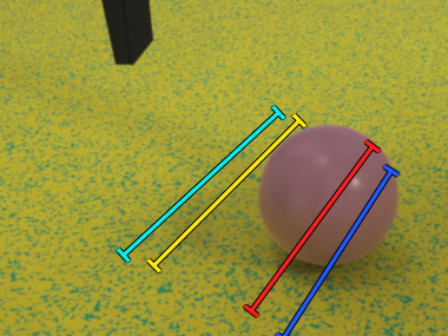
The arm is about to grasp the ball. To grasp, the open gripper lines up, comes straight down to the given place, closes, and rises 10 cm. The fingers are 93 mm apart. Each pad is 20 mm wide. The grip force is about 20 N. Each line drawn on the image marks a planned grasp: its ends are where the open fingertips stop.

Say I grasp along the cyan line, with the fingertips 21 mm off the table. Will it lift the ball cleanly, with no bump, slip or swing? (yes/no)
no
